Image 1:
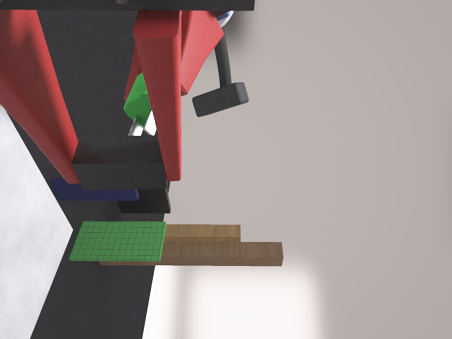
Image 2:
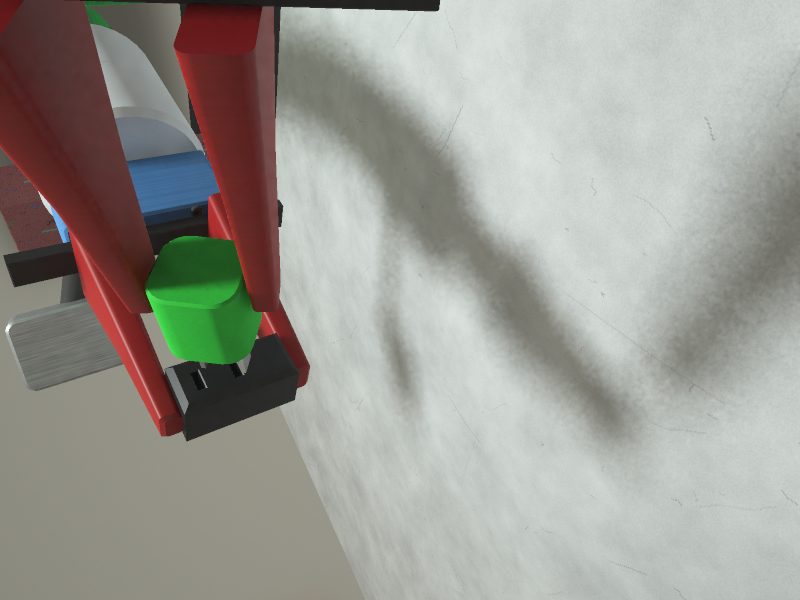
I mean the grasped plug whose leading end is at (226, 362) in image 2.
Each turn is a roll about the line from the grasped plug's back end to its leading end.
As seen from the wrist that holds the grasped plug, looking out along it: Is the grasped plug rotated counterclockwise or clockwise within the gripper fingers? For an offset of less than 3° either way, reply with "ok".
Clockwise

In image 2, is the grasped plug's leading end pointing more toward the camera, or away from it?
Away

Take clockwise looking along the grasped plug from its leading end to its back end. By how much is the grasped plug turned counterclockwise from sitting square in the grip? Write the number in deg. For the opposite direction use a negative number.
9

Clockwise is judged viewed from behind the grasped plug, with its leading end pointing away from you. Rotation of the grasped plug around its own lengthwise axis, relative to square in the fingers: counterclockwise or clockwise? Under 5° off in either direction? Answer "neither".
Clockwise
